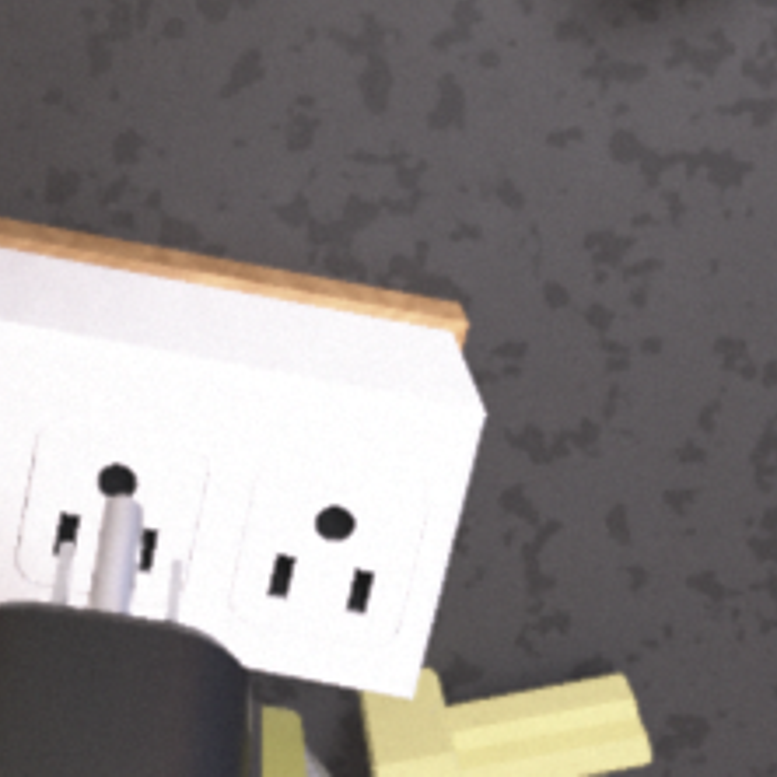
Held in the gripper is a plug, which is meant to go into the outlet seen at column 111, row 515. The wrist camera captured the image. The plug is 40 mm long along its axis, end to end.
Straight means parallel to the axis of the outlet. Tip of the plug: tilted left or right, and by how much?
Right by 3°

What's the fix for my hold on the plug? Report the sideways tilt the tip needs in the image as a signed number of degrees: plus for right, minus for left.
-3°

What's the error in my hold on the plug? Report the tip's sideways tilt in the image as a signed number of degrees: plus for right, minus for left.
3°

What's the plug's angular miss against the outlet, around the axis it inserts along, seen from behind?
6 degrees counterclockwise

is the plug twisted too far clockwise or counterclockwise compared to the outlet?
counterclockwise

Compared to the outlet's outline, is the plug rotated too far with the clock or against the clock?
against

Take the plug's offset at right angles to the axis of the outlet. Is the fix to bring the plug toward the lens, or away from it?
Away from the lens, 33 mm.

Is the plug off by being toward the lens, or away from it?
Toward the lens, 33 mm.

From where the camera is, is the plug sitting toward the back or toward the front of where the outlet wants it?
front

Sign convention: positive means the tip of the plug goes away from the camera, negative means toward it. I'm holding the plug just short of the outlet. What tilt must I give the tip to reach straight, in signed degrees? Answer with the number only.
21

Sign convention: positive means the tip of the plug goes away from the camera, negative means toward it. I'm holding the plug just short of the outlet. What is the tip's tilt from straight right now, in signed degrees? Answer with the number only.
-21

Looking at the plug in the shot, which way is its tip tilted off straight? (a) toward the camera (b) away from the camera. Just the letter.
a

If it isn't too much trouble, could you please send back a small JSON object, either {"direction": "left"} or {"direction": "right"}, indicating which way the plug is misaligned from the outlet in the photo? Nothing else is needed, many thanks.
{"direction": "right"}

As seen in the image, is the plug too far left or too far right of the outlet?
Too far right

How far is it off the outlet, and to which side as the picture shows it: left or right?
2 mm to the right
